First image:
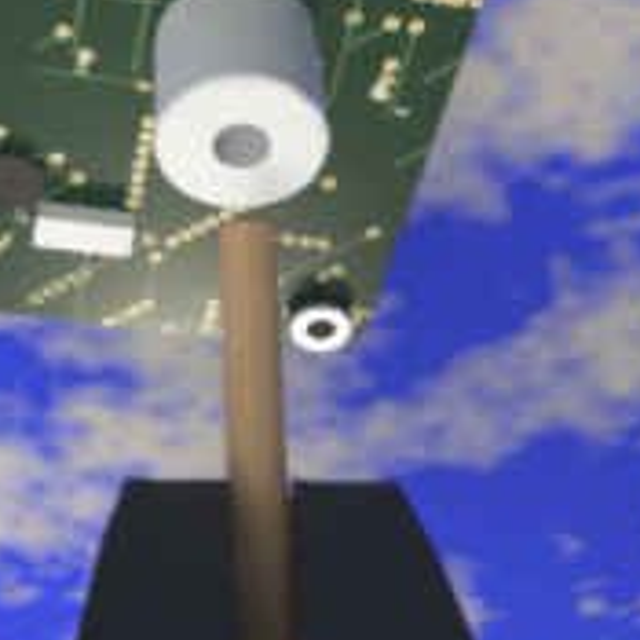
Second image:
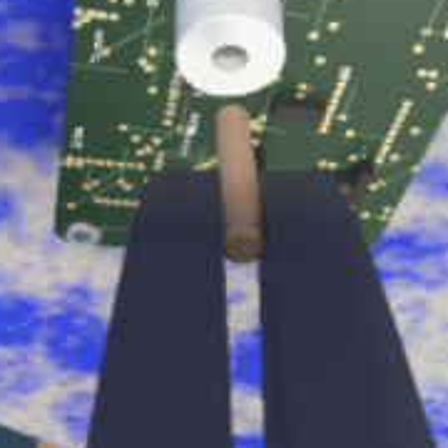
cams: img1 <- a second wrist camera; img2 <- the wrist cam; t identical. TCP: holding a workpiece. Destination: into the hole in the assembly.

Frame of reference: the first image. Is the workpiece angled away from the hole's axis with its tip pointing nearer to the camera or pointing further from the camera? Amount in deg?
23 degrees nearer
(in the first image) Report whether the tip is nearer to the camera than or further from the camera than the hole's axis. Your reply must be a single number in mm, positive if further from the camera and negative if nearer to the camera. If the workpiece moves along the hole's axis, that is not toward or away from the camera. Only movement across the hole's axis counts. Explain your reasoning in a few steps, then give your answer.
The first image: tip at (247, 225), hole at (241, 146)
The second image: tip at (232, 118), hole at (230, 58)
Let g be the gap along the axis, d the offset away from the first image's camera, and s the offset to the right in the first image
s ≈ 0.1 mm
In the first image it looks 6.1 mm out along the axis: 0.65 g + 0.76 d = 6.1
In the second image it looks 7.5 mm out along the axis: 0.69 g - 0.73 d = 7.5
Solving: g = 10.2 mm, d = -0.7 mm
Answer: -0.7
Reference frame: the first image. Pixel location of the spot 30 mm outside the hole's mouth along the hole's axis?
(258, 443)
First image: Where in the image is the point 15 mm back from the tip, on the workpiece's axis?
(254, 420)
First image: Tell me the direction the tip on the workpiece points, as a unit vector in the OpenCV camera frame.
[-0.01, -0.86, 0.52]
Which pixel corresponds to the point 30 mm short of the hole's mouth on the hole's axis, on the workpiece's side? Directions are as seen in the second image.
(238, 243)
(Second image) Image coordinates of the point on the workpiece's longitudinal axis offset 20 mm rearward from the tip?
(238, 194)
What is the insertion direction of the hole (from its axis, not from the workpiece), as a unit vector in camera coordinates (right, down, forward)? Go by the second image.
[0.00, -0.78, 0.62]
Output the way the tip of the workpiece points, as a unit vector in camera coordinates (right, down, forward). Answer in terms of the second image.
[0.01, -0.48, 0.88]
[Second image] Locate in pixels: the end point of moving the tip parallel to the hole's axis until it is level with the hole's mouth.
(229, 62)
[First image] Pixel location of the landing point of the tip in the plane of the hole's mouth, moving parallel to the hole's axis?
(242, 139)
